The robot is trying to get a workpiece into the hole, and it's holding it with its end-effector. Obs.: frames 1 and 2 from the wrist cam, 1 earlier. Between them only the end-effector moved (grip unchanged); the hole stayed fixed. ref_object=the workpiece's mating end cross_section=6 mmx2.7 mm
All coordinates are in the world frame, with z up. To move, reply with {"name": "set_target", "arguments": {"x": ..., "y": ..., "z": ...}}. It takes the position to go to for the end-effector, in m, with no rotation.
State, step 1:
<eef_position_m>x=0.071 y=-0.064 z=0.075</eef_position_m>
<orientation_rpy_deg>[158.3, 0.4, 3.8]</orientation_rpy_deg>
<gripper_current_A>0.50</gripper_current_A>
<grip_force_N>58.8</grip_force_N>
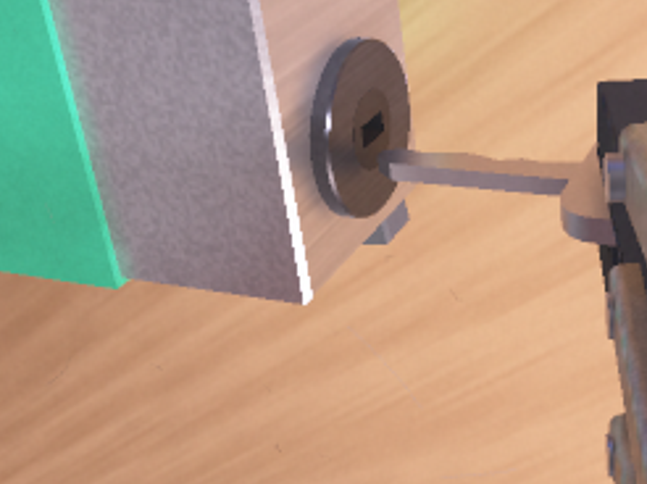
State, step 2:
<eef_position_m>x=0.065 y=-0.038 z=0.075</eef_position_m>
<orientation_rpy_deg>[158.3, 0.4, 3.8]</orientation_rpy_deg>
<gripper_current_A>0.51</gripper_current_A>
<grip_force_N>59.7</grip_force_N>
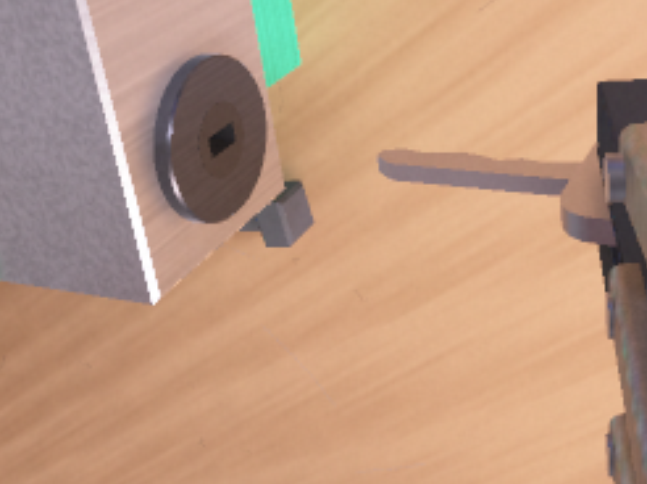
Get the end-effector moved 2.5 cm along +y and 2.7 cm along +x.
{"name": "set_target", "arguments": {"x": 0.092, "y": -0.013, "z": 0.075}}
